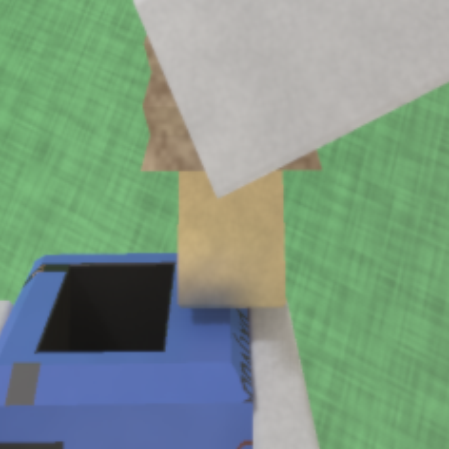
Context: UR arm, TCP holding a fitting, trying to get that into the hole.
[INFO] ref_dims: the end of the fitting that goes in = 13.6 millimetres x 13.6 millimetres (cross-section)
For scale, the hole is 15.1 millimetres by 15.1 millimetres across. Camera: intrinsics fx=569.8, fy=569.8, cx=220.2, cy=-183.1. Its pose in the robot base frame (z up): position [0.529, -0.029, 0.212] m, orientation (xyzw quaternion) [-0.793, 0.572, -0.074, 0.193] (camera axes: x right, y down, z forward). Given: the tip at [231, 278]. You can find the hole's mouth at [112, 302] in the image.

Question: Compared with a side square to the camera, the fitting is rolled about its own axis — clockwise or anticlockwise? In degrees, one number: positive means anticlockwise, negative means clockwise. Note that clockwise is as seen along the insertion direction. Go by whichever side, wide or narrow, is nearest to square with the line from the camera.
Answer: 1
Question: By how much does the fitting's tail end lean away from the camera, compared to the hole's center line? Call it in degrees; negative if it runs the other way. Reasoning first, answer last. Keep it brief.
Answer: If it were straight, the fitting would be seen about 56° from end-on
It's seen about 64° from end-on
Its tail end leans 64 - 56 = 8° further from the camera, so its tip points nearer to the camera
Answer: 8
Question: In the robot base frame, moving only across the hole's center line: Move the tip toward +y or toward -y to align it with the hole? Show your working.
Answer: Move to the right ≈ -15.9 mm, along [0.37, -0.91, -0.18]
Move further from the camera ≈ -0.9 mm, along [0.22, 0.28, -0.93]
y: -15.9 × -0.91 + -0.9 × 0.28 = 14.2 mm
Answer: +y
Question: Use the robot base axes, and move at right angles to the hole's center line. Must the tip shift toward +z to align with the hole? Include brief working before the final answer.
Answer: Move to the right ≈ -15.9 mm, along [0.37, -0.91, -0.18]
Move further from the camera ≈ -0.9 mm, along [0.22, 0.28, -0.93]
z: -15.9 × -0.18 + -0.9 × -0.93 = 3.7 mm
Answer: yes
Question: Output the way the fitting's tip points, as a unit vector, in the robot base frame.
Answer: [-0.93, -0.32, -0.18]
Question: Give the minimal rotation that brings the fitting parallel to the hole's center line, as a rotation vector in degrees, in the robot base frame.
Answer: [2, -7, 0]
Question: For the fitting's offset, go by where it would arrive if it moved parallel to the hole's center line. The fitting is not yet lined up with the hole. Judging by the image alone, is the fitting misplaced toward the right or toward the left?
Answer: Toward the right
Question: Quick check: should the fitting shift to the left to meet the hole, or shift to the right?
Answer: It should shift to the left.
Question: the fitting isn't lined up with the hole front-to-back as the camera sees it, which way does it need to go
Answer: forward, toward the camera
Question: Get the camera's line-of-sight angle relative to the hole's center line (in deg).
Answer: 55°
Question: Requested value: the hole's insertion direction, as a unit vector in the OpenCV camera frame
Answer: [0.02, 1.00, -0.09]
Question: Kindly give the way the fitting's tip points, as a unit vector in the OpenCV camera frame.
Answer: [0.00, 0.98, -0.22]
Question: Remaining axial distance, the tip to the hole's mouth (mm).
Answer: 1.2 mm
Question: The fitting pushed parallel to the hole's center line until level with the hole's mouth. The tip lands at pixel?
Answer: [231, 288]
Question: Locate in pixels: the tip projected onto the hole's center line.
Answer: [112, 292]
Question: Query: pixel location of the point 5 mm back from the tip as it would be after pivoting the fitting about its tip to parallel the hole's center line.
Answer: [230, 239]
